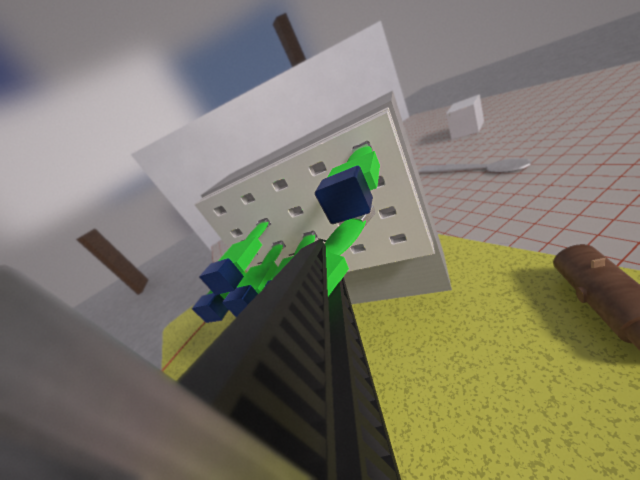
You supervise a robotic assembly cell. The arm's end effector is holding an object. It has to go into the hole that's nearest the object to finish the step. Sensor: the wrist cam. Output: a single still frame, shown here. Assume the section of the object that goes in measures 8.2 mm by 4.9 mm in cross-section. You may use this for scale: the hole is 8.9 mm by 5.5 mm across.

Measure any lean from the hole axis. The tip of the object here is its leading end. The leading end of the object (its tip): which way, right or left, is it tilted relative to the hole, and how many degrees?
Right, 22°
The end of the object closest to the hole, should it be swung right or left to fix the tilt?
It should be swung left.
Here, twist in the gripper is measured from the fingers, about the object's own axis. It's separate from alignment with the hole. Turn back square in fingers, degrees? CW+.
-15°
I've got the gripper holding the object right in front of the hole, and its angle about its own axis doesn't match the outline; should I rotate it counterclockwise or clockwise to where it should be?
Rotate it 11° counterclockwise.
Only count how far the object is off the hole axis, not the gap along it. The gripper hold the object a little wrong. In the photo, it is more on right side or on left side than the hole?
Left side
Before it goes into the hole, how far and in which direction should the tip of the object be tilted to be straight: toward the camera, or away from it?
16° away from the camera
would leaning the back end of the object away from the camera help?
no
